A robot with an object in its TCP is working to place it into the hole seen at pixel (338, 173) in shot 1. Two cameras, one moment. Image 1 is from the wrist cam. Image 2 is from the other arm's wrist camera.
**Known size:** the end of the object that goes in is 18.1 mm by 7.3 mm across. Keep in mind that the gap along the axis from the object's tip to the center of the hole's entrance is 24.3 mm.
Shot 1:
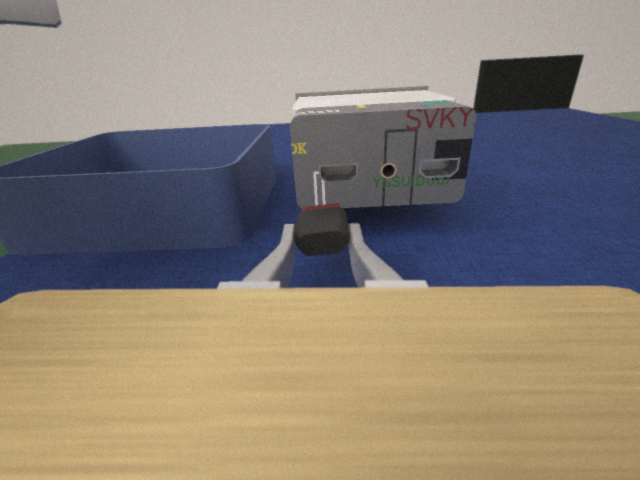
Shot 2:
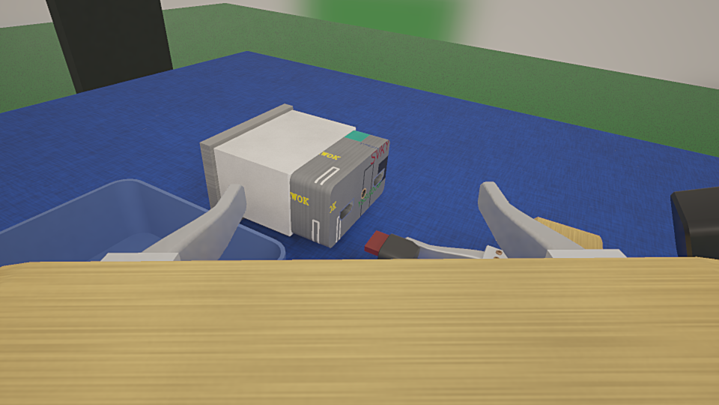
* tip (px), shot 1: [321, 211]
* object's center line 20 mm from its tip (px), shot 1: [322, 229]
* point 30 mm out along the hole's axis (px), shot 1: [341, 192]
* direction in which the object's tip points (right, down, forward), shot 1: [0.00, -0.47, 0.88]
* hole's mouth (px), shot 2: [346, 210]
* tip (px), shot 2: [370, 241]
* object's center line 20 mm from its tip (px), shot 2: [396, 252]
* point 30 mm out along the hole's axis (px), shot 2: [385, 224]
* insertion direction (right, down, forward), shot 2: [-0.89, -0.31, 0.35]
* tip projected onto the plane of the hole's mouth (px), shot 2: [339, 230]
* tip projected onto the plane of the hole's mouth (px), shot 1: [321, 194]
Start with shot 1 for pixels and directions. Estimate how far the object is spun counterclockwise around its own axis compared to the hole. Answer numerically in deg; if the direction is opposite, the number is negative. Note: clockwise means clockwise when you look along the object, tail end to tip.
4
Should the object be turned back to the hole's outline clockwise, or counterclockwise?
clockwise
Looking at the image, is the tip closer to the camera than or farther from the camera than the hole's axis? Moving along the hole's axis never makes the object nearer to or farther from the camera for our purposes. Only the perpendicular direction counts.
farther
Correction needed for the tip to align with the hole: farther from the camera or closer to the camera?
closer
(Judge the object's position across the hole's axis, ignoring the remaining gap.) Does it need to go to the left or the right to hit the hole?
right
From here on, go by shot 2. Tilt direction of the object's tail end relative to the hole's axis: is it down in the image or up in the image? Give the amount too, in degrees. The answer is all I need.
0°
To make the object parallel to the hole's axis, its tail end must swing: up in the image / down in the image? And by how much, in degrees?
0°
